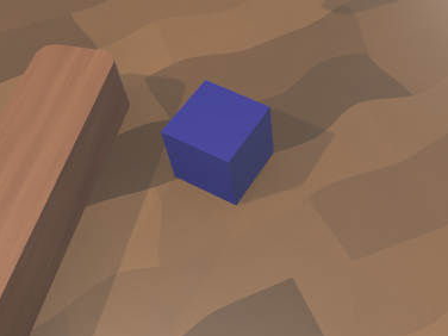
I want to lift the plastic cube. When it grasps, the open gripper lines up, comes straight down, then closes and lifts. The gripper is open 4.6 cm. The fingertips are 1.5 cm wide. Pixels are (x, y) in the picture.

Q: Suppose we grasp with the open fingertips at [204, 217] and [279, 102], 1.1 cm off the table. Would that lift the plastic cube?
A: Yes
